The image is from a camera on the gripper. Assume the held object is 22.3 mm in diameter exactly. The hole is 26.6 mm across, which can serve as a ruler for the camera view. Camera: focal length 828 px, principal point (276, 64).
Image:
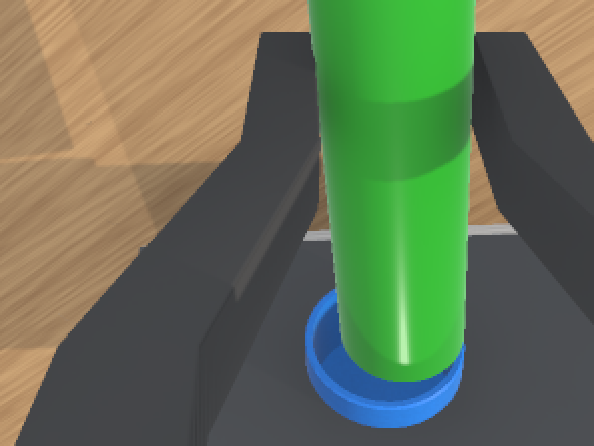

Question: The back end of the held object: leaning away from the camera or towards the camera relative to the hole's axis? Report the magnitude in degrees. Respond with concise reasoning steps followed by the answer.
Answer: Tip at (401, 327)
50 mm back along its center line: (394, 114)
If it were straight, that would be at (413, 112)
The difference has a component of 2.9 px towards the camera
At about 4.16 px/mm, that's 2.9 / 4.16 = 0.7 mm
Its back end leans asin(0.7 / 50) = 1° that way, so its tip points away from the camera
Answer: towards, 1 degree
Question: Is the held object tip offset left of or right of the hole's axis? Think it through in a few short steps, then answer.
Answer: Tip at (401, 327), hole at (383, 336)
Gap along the axis ≈ 3.4 mm
Pushed straight in, it lands at (400, 339)
Its miss has a component of 17.1 px right
Scale that way ≈ 5.46 px/mm
Offset = 17.1 / 5.46 = 3.1 mm
Answer: right
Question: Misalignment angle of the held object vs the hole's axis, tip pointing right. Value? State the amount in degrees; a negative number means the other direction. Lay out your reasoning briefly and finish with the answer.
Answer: Tip at (401, 327)
50 mm back along its center line: (394, 114)
If it were straight, that would be at (413, 112)
The difference has a component of 19.4 px left
At about 6.82 px/mm, that's 19.4 / 6.82 = 2.8 mm
Its back end leans asin(2.8 / 50) = 3° that way, so its tip points right
Answer: 3
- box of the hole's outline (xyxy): [312, 281, 456, 401]
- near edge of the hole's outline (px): (380, 400)
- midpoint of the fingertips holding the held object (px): (390, 66)
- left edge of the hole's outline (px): (312, 330)
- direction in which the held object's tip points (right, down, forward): [0.11, 0.81, 0.57]
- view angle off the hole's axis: 37 degrees
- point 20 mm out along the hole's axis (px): (386, 263)
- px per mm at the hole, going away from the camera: 4.5
